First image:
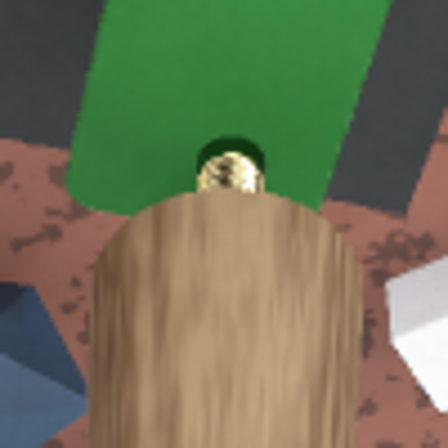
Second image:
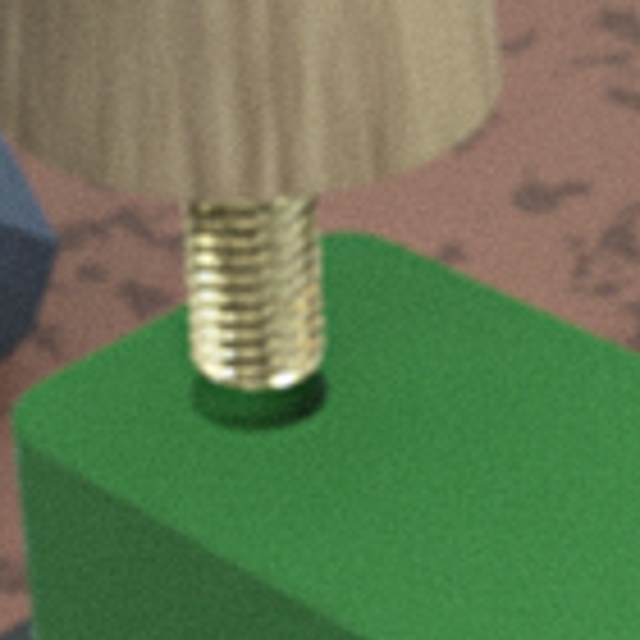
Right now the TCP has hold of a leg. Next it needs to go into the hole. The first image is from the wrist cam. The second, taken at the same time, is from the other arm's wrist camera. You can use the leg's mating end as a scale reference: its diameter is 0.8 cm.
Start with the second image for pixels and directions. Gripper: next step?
It's lined up and straight, so guide it straight in.
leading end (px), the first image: x=231, y=177
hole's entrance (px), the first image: x=231, y=164
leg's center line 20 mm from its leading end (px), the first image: x=227, y=301
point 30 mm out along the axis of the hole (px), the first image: x=223, y=356
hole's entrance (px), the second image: x=259, y=392
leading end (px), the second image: x=258, y=356
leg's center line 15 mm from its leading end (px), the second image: x=248, y=140
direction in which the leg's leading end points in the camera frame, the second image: [-0.01, 0.84, 0.53]
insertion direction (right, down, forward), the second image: [-0.01, 0.85, 0.53]
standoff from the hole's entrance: 2.7 mm
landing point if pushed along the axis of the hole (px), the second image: x=259, y=393
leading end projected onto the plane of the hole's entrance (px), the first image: x=232, y=163
